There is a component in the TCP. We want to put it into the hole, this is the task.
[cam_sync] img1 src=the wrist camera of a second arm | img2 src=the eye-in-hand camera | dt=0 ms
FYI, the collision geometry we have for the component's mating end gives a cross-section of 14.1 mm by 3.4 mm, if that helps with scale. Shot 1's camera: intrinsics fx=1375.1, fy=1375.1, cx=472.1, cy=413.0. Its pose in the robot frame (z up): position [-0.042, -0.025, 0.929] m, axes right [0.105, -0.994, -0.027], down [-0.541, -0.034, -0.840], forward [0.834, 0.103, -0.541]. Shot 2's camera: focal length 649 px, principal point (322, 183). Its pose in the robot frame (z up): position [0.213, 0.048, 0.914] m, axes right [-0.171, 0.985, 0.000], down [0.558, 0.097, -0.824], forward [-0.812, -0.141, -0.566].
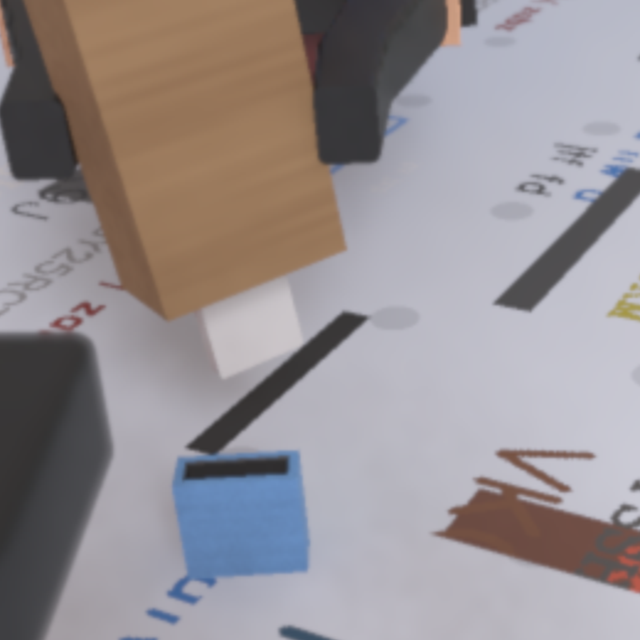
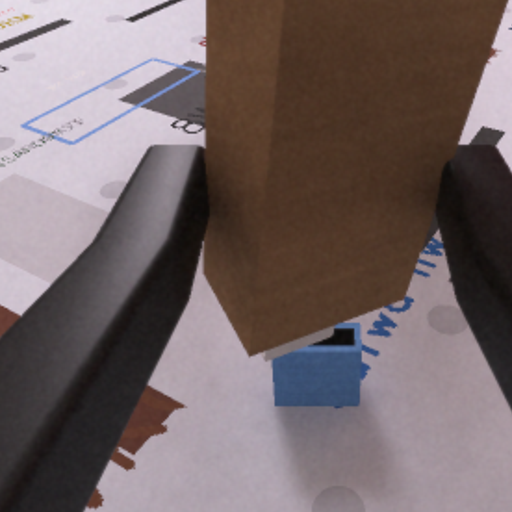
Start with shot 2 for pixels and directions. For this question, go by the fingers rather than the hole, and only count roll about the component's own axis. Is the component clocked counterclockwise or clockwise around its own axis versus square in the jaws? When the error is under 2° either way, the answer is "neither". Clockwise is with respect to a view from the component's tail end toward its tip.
Counterclockwise
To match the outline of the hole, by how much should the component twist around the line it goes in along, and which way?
Clockwise, 30°.
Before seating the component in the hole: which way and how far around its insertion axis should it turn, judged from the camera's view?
clockwise 30°
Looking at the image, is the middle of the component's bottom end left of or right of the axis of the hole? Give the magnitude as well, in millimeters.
4 mm left
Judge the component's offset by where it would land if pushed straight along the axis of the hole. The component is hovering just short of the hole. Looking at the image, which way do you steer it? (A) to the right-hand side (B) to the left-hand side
A
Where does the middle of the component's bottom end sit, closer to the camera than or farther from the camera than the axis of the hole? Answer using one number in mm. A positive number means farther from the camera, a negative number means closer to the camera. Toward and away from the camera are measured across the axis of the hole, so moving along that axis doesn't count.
-12
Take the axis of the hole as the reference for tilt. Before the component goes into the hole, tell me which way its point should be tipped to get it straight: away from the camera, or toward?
Toward
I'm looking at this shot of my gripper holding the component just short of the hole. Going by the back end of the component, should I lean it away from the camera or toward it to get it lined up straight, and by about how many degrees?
Away from the camera, 4°
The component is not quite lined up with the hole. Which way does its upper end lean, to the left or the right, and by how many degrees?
To the right, 8°
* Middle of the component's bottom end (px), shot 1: (258, 358)
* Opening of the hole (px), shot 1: (236, 467)
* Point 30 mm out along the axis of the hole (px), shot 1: (210, 289)
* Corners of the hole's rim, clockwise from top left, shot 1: (187, 462), (287, 456), (286, 473), (184, 479)
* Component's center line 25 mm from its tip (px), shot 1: (216, 206)
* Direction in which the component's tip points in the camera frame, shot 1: [0.17, 0.86, 0.48]
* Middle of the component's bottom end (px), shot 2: (294, 342)
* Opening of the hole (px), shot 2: (316, 336)
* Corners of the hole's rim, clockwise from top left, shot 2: (280, 329), (352, 329), (353, 345), (279, 345)
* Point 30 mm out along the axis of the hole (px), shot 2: (315, 222)
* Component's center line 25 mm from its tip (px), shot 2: (312, 243)
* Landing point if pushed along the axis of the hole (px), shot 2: (296, 384)
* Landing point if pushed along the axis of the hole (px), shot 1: (267, 423)
